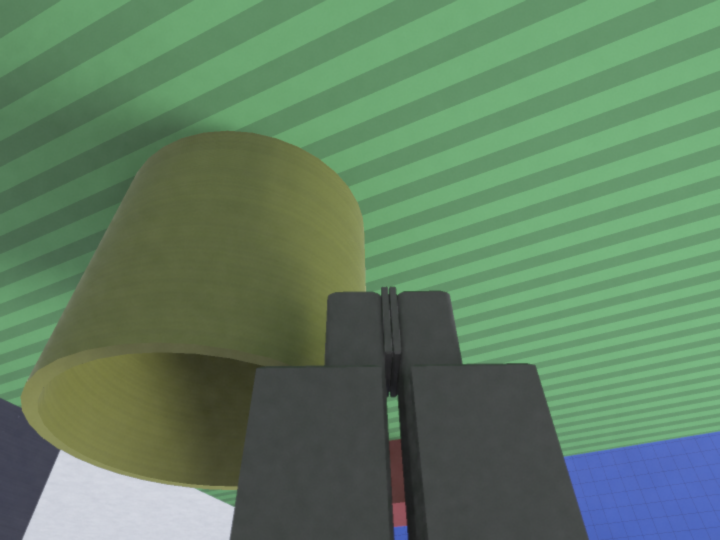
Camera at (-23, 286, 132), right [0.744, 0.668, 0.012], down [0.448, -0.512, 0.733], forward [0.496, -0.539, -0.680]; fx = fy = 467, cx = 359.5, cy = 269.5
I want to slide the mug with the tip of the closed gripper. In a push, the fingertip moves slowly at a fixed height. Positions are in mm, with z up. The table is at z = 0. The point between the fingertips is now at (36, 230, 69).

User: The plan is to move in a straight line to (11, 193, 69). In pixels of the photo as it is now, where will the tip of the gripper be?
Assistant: (198, 341)

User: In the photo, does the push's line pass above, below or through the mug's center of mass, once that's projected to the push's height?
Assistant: Above it

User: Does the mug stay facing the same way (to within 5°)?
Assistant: No.
